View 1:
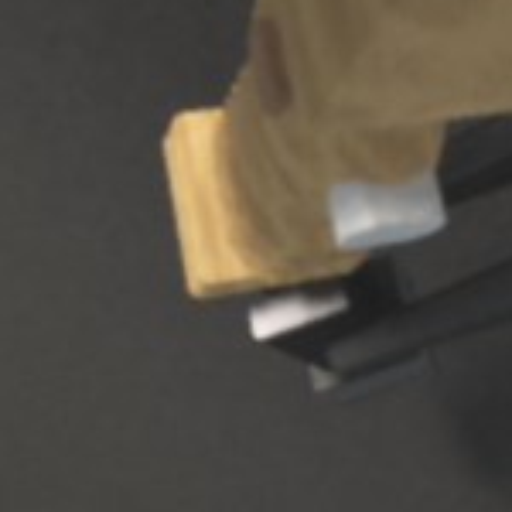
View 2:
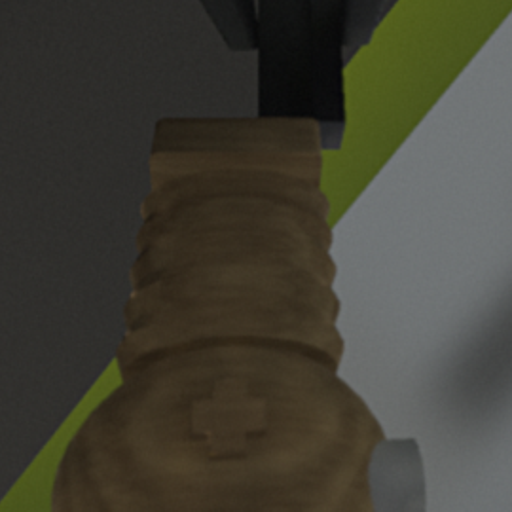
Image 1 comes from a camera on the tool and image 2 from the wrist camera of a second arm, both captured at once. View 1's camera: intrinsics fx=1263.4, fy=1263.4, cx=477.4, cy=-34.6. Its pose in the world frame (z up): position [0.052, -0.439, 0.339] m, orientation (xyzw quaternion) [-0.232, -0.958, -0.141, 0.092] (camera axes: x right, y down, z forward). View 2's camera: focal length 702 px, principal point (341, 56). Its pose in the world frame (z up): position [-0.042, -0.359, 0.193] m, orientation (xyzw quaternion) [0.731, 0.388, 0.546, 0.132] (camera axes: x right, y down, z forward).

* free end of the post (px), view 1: (289, 276)
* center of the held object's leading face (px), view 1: (260, 203)
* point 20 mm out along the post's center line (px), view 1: (258, 253)
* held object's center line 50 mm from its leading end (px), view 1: (345, 74)
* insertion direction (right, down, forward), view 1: [0.10, 0.39, 0.91]
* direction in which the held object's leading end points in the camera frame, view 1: [-0.36, 0.49, 0.80]
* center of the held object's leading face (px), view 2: (238, 174)
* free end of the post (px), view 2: (301, 137)
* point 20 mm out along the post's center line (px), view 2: (304, 249)
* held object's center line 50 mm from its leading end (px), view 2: (228, 475)
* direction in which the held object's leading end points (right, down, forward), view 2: [-0.09, -0.60, 0.80]
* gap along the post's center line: 6.4 mm
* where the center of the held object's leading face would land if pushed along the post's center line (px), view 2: (238, 139)
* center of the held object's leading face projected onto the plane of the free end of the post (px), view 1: (269, 212)
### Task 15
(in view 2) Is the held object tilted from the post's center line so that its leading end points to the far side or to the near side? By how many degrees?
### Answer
far side, 28°
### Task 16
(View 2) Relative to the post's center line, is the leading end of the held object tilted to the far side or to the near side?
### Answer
far side
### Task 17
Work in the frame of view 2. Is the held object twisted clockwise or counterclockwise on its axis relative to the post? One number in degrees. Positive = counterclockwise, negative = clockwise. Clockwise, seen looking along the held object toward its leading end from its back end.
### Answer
-3
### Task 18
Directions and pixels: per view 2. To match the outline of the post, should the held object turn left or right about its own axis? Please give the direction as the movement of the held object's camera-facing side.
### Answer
left
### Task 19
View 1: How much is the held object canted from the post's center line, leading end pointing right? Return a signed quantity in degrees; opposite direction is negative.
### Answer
-27
